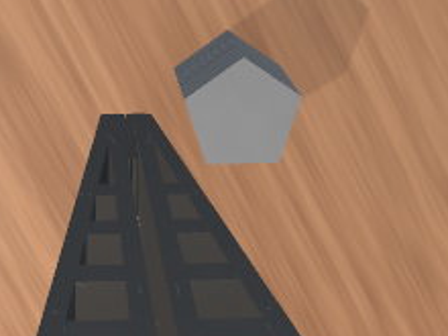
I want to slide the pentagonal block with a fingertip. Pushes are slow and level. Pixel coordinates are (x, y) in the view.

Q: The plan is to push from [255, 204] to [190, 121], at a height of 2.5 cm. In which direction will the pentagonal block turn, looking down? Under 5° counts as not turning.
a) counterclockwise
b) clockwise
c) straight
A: b
